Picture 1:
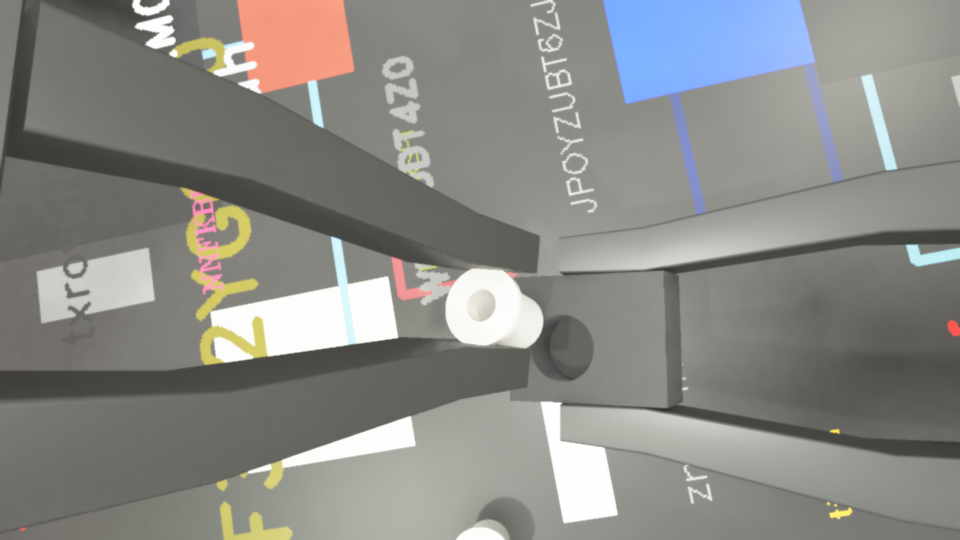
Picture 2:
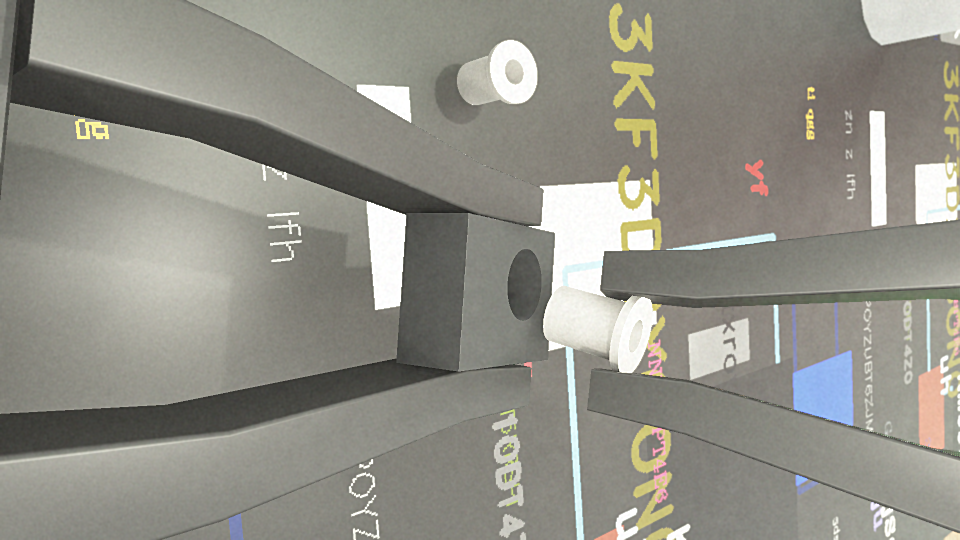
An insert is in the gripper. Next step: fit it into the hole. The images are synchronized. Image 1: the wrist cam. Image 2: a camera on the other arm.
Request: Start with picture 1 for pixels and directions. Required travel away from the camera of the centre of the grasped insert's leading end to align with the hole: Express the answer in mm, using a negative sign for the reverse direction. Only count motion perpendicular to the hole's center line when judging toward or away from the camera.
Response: -10.3
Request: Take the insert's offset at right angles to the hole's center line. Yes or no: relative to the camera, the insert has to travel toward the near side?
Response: Yes
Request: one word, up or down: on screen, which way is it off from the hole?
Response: up
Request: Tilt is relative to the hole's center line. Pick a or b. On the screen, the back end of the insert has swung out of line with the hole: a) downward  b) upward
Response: b
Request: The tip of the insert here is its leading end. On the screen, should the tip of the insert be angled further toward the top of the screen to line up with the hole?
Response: Yes
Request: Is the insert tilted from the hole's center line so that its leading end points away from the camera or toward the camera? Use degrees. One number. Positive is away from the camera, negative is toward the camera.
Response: 0.7
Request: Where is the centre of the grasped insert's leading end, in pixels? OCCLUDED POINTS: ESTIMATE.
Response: (517, 322)
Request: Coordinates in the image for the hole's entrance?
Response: (561, 348)
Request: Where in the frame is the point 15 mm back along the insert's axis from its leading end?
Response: (491, 310)
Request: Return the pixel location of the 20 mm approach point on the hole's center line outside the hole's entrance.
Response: (528, 349)
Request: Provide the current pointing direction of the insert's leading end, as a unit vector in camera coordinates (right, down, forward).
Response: [0.46, 0.27, 0.85]
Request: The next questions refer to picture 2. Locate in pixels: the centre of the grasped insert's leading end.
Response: (557, 313)
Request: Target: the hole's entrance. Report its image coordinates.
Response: (525, 284)
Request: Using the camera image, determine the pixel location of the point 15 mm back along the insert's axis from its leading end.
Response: (614, 330)
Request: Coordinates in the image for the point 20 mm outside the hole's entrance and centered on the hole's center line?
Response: (606, 289)
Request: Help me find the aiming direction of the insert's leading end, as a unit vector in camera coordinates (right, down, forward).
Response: [-0.82, -0.22, 0.54]
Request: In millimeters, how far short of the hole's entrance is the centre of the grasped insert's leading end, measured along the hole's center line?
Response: 3.9 mm
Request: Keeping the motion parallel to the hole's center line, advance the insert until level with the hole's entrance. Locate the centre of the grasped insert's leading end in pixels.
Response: (543, 312)
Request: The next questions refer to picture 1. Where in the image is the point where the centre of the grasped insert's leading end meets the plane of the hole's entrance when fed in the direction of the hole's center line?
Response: (523, 322)
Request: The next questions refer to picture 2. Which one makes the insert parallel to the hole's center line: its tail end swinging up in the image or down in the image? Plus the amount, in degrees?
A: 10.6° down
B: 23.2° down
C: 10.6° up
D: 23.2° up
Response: C
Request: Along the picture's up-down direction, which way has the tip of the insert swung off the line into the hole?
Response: Upward
